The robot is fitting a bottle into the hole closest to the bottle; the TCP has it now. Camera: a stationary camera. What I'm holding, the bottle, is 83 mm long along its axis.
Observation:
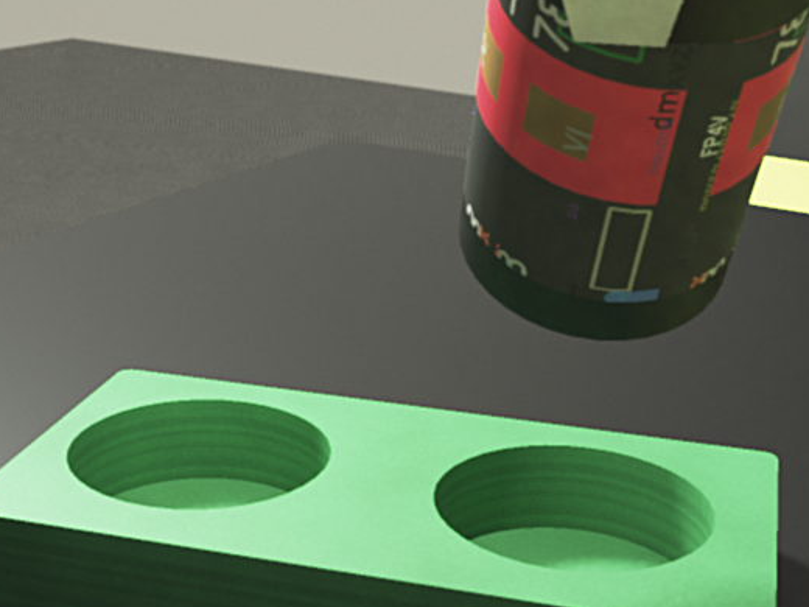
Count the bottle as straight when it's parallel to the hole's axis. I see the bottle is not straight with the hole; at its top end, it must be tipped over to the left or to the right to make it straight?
It must be tipped to the left.
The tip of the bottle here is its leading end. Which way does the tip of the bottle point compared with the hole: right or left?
Left
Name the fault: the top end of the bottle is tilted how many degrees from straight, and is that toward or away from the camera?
29 degrees toward the camera
